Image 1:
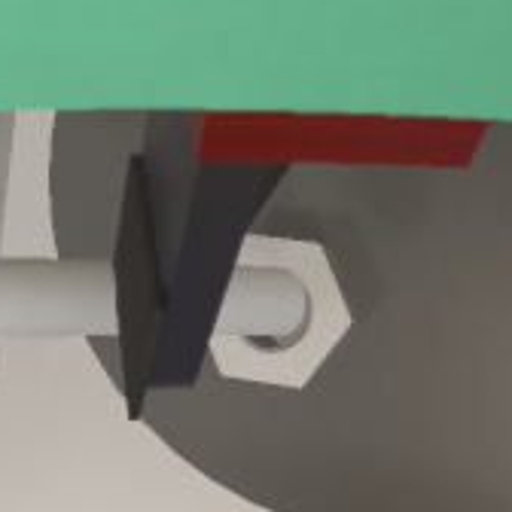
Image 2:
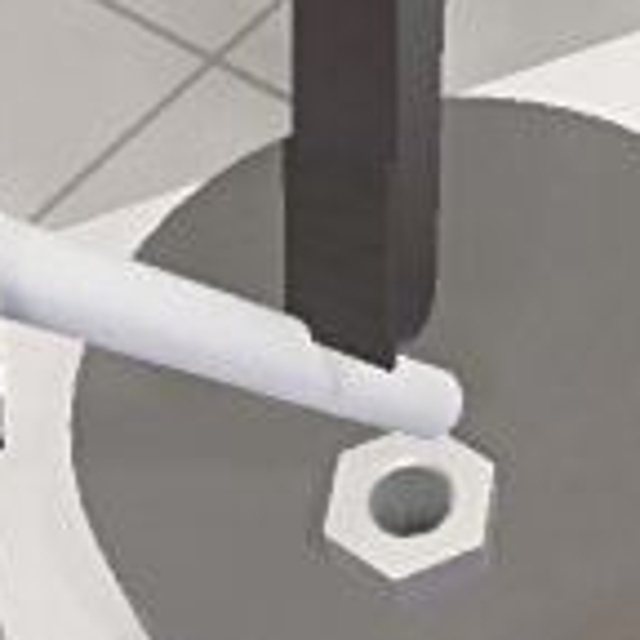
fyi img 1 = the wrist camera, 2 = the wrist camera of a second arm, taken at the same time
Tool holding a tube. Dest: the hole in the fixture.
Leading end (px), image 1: (280, 301)
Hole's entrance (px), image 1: (270, 310)
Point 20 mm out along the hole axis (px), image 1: (220, 300)
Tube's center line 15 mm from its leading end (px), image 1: (156, 298)
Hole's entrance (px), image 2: (409, 497)
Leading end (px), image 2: (431, 404)
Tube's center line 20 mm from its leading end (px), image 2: (292, 359)
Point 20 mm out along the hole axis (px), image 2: (384, 382)
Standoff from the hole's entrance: 0.0128 m
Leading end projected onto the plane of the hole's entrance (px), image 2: (444, 476)
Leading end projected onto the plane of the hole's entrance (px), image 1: (307, 308)
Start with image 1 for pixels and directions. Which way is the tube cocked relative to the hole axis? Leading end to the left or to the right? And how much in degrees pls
34 deg right
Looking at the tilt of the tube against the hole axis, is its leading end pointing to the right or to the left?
Right
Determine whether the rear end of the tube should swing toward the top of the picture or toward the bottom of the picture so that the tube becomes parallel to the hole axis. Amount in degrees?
2 deg up
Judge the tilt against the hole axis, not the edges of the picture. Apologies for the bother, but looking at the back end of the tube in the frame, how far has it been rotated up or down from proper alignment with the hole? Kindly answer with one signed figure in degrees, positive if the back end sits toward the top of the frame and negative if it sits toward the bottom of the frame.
-2°
